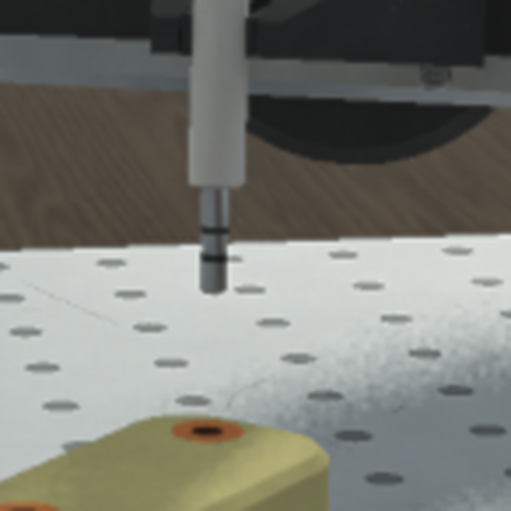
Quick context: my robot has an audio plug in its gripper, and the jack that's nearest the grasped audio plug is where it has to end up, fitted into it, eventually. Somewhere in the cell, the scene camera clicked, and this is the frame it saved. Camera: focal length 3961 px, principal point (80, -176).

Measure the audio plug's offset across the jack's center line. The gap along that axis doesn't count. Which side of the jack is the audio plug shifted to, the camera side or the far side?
The far side, 4.1 mm.
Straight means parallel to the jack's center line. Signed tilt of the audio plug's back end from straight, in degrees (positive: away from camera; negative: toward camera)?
+6.5°
